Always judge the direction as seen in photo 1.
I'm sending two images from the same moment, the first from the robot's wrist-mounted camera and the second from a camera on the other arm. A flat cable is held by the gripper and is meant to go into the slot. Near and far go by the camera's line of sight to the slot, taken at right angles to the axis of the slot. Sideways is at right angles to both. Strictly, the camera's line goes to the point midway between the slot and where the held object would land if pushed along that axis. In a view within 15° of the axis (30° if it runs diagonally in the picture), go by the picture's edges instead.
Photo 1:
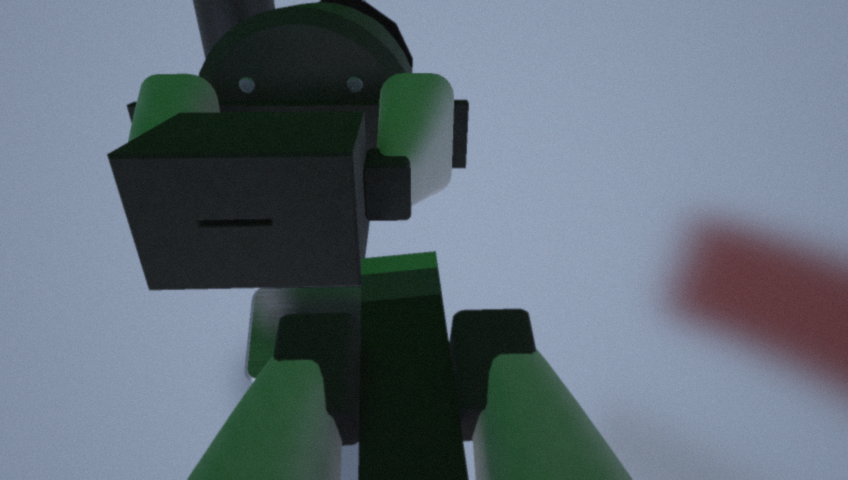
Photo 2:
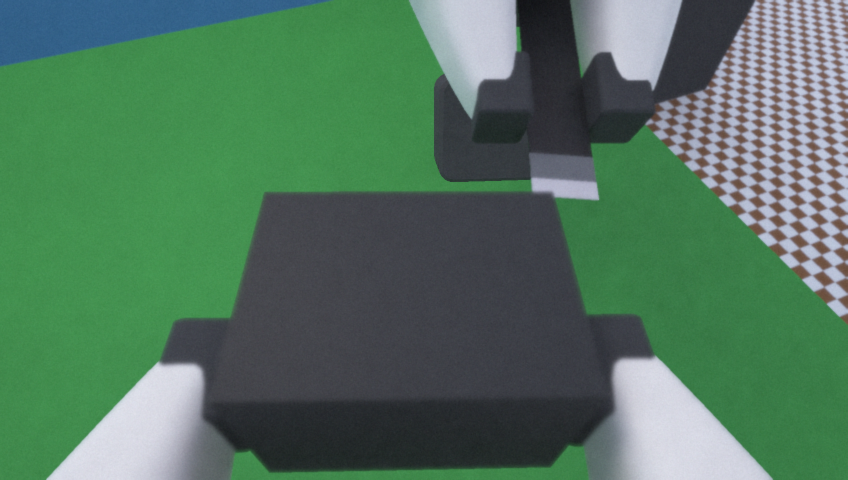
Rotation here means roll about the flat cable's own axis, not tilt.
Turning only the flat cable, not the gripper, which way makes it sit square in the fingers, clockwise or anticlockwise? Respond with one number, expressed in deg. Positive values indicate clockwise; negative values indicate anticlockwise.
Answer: 3.9

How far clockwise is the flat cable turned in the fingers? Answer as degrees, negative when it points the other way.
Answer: -3.9
